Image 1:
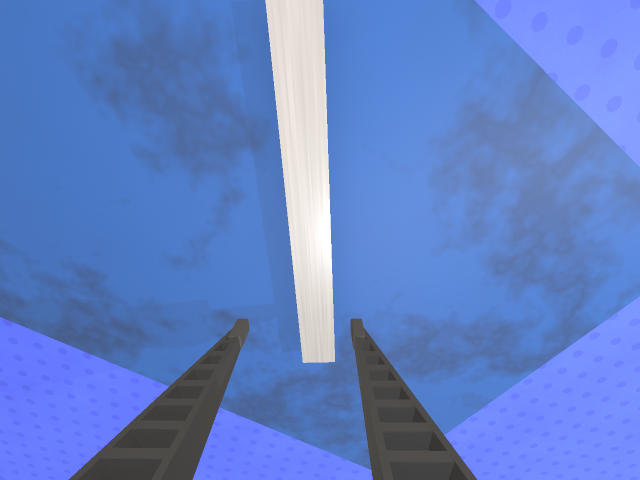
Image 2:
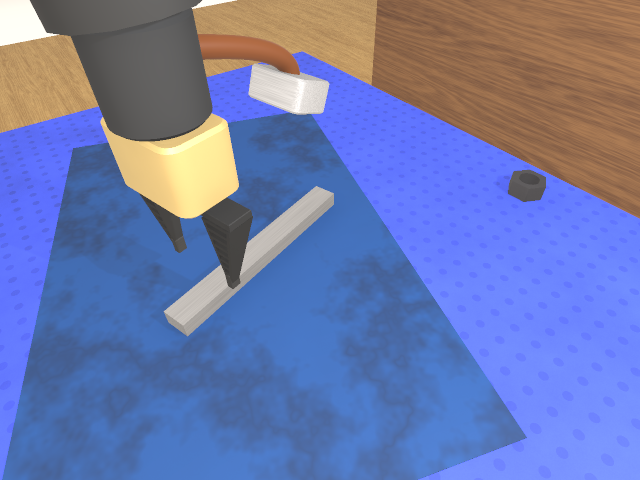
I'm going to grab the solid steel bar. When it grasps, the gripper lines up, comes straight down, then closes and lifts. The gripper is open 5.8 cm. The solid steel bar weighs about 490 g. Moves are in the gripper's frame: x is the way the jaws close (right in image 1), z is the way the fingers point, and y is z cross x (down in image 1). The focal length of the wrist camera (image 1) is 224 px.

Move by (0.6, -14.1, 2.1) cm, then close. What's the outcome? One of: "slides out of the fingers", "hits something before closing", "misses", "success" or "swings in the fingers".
swings in the fingers

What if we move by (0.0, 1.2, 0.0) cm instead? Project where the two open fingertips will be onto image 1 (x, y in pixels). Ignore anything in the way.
(251, 339) and (349, 339)

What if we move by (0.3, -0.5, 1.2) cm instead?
(259, 303) and (353, 302)

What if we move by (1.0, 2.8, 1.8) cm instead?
(276, 338) and (360, 338)

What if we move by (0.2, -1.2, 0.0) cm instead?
(251, 306) and (355, 306)
